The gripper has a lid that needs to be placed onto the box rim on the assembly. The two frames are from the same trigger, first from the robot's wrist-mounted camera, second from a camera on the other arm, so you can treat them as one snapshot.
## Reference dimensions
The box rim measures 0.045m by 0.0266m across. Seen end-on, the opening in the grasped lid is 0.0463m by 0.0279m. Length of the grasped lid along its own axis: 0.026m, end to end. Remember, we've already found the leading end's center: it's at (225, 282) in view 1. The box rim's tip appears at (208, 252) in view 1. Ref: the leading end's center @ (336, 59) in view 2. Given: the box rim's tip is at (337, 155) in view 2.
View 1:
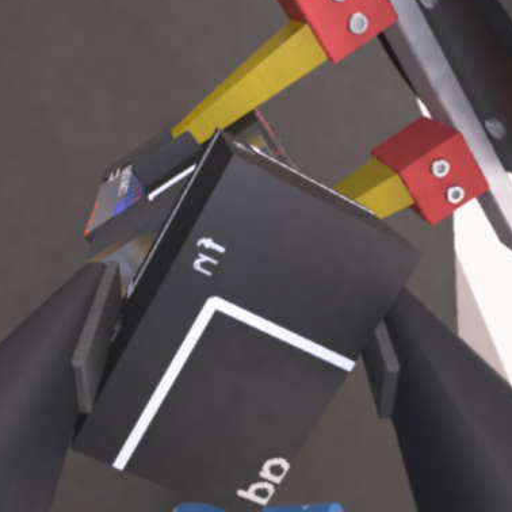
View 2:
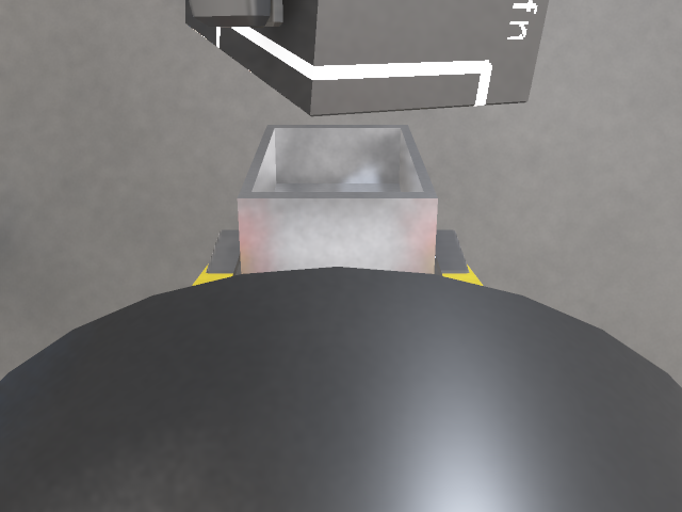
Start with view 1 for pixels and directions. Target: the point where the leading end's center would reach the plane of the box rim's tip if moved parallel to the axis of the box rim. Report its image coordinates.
(220, 245)
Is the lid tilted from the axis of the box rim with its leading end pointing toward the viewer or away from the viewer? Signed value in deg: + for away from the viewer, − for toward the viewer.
7
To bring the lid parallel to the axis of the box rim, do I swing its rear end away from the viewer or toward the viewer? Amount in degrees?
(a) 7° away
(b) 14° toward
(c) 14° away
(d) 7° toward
a
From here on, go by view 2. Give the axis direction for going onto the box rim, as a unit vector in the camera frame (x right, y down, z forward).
[0.00, 0.93, 0.37]
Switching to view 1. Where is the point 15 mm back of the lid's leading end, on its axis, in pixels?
(235, 318)
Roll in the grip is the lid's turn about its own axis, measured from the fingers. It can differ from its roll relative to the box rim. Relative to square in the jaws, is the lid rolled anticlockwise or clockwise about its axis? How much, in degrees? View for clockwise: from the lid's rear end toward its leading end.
Clockwise, 29°
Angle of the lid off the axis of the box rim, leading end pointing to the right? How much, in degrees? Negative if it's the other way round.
-3
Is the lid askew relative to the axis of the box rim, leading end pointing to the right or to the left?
Left
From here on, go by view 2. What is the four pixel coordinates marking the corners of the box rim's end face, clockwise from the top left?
(267, 125), (408, 125), (438, 198), (237, 198)
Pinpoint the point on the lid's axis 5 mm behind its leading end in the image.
(339, 25)
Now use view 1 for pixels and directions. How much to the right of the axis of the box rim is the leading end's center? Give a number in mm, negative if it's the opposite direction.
2.7
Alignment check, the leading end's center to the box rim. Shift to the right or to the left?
Left
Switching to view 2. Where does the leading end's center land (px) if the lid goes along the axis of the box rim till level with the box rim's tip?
(337, 160)
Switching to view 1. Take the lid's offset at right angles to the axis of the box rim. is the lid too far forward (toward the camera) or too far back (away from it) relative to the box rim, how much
too far forward, 1.3 mm
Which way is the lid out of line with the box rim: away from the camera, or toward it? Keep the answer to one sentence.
It is out of line toward the camera.
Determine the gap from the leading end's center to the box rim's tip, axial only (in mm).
15.4 mm
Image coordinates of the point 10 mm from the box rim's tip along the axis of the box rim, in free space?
(211, 275)
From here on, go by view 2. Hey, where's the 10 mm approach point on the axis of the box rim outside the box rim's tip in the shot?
(337, 92)
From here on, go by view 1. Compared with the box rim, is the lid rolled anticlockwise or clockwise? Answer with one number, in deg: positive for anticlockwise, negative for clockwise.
27
